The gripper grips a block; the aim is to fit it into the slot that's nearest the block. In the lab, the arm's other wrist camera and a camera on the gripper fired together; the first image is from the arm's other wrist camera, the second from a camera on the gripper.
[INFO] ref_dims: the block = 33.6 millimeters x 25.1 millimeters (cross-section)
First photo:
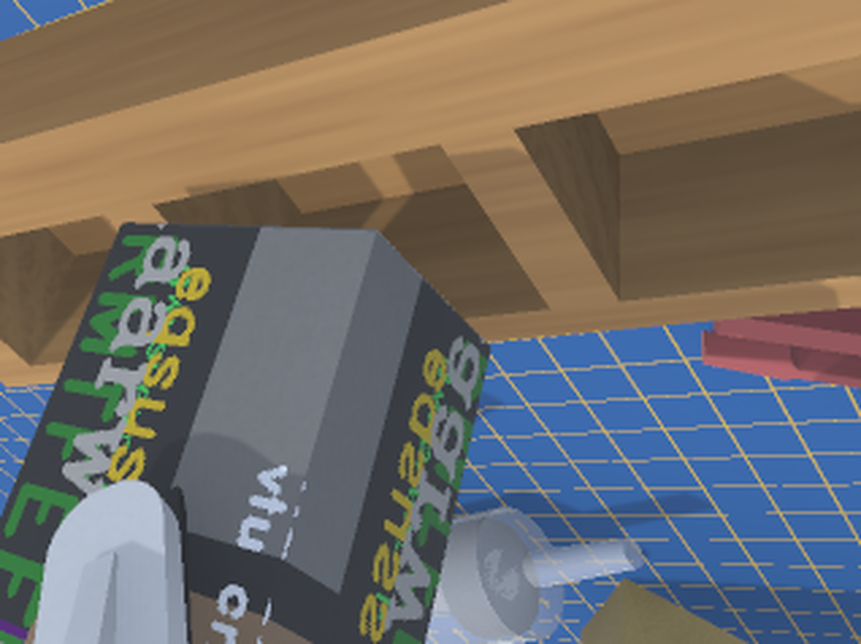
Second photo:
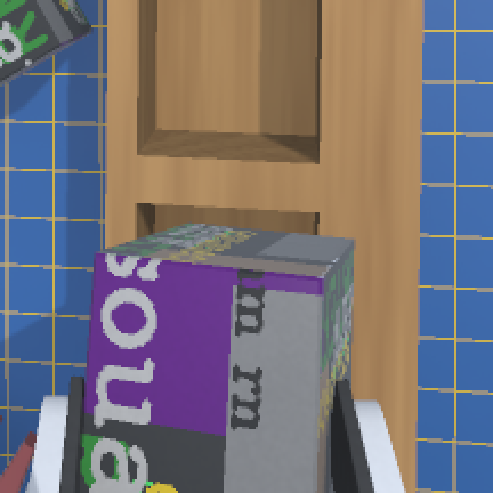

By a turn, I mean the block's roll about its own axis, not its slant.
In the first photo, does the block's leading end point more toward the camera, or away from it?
away
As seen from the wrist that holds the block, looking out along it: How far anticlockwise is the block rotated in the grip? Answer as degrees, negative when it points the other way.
-3
